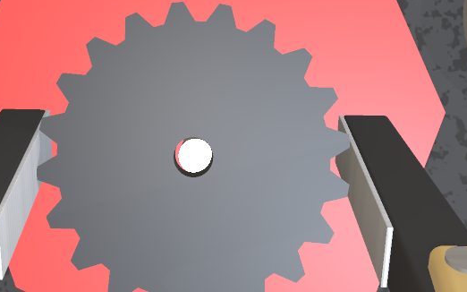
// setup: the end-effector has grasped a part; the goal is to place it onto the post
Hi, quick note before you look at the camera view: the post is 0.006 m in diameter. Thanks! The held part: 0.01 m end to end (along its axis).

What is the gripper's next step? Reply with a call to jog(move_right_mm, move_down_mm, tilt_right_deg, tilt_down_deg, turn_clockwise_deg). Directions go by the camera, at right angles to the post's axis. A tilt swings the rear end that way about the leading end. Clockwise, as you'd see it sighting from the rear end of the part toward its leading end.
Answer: jog(0.4, 0.4, 0, 0, 0)
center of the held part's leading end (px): (193, 153)
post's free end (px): (195, 155)
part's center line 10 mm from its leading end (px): (193, 157)
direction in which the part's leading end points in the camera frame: [0.01, 0.12, 0.99]
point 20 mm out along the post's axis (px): (195, 163)
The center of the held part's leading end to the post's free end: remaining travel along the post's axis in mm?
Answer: Can't tell exactly when looking along the axis: probably 0 to 13 mm. A side view would settle it.
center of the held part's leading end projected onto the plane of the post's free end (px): (193, 153)
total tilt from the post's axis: 0 degrees
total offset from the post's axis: 1 mm
